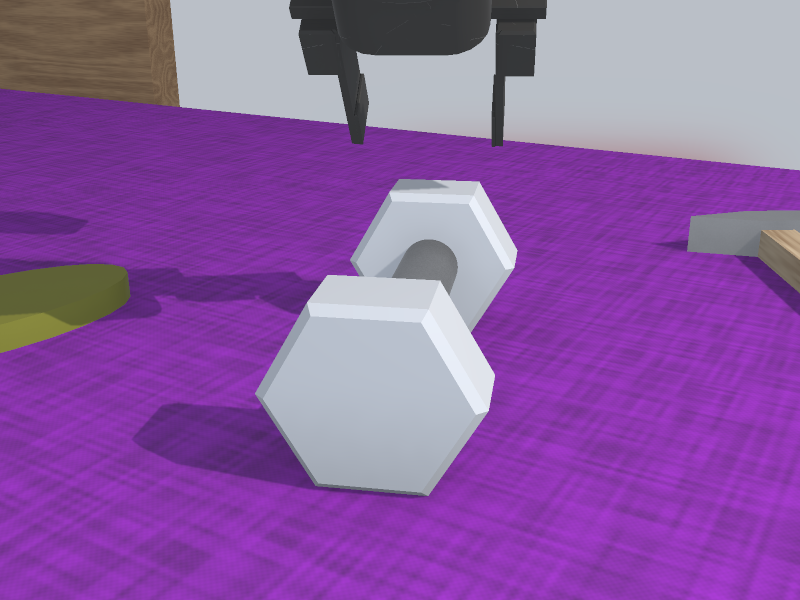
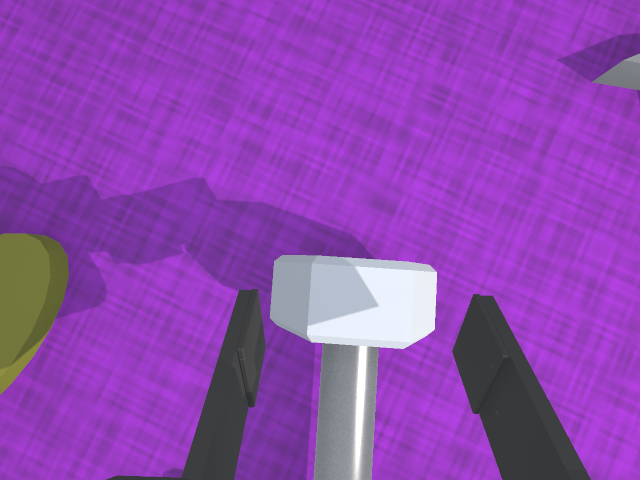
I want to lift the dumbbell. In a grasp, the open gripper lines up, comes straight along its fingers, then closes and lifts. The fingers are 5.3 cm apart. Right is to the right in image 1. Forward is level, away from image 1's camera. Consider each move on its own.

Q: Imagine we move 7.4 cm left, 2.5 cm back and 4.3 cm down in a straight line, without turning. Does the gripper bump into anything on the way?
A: No.

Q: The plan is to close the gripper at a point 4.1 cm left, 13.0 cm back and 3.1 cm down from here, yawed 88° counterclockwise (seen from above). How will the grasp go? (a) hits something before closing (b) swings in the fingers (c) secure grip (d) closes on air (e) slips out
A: e

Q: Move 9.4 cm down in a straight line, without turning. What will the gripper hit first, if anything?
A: The dumbbell
